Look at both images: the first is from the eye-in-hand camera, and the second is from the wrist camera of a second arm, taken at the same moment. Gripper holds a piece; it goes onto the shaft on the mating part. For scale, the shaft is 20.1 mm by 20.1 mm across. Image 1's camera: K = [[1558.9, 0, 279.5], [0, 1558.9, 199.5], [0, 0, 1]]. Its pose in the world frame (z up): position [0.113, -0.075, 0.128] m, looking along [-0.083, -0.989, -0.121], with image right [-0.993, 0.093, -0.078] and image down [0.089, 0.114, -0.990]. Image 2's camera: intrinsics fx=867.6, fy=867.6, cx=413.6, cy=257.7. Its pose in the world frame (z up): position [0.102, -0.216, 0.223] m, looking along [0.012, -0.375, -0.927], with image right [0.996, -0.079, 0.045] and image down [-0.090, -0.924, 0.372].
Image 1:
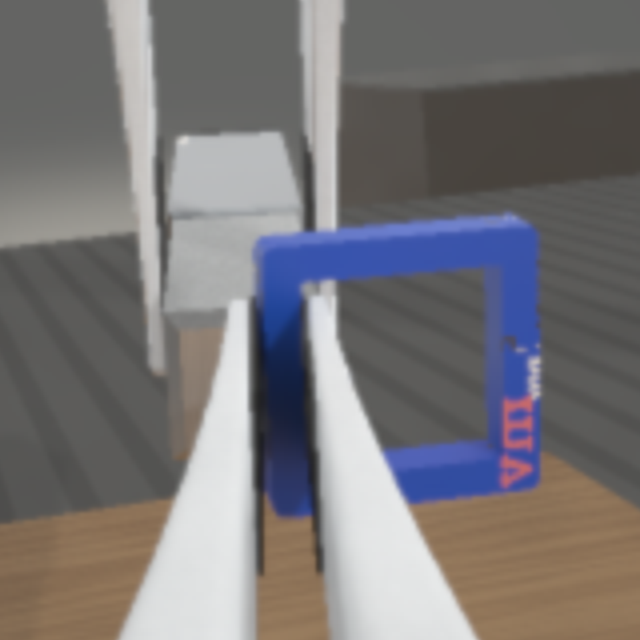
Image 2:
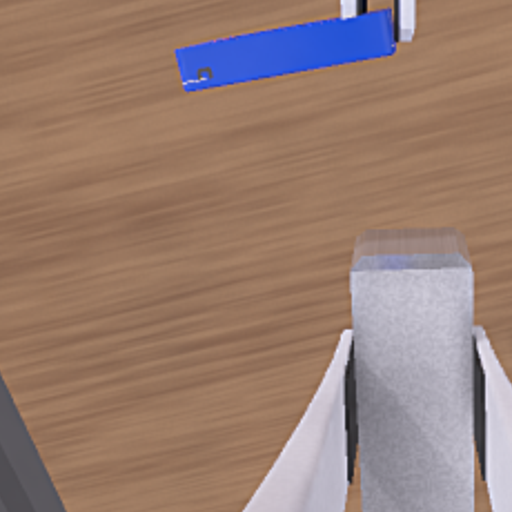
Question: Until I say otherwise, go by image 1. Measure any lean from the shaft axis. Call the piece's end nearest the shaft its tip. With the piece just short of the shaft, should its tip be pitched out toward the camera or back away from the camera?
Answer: Back away from the camera
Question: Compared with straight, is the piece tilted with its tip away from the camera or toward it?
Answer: It's tilted with its tip toward the camera.
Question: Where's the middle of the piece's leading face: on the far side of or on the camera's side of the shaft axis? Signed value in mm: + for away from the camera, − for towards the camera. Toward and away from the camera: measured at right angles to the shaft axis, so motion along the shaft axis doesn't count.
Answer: -10.3
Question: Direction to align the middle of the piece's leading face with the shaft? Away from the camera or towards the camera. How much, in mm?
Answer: 10.3 mm away
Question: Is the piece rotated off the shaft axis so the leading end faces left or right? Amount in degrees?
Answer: 8° left
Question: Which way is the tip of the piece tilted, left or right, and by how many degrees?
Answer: Left, 8 degrees
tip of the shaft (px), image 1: [245, 387]
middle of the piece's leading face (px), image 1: [391, 356]
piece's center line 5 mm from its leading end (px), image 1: [403, 370]
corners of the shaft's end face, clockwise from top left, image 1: [178, 330], [305, 323], [310, 443], [186, 450]
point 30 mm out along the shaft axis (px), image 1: [251, 473]
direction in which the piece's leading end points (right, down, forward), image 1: [-0.19, -0.19, 0.96]
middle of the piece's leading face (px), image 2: [301, 65]
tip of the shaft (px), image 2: [410, 240]
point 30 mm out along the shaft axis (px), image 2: [405, 65]
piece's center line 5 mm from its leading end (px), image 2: [293, 31]
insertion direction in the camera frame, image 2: [0.03, 0.95, 0.30]
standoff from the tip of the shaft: 31.5 mm
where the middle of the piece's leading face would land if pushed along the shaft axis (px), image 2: [313, 266]
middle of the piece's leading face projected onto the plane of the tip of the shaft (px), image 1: [363, 283]
